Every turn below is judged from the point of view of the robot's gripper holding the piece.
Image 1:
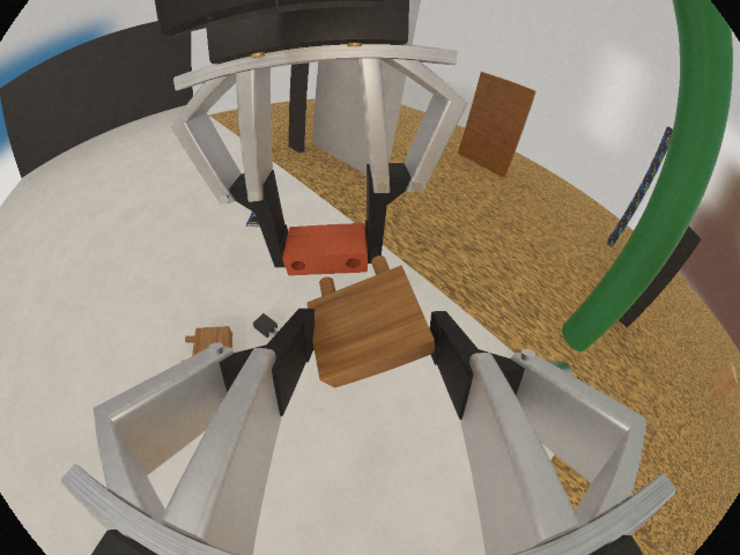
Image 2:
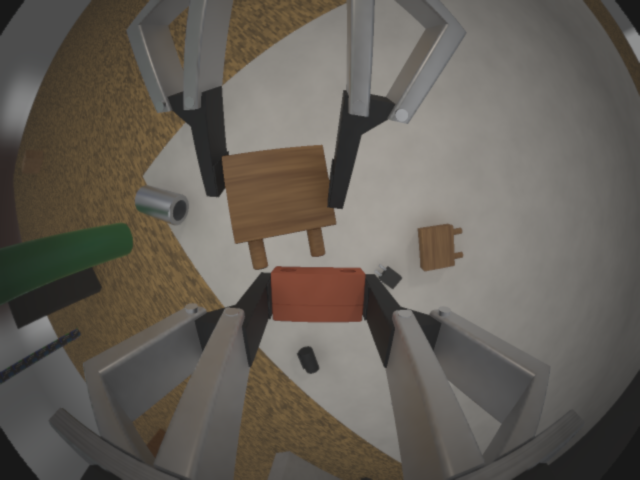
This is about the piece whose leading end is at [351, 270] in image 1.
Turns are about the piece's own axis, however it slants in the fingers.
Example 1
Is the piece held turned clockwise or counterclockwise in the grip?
counterclockwise
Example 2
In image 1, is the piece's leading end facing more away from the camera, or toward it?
away
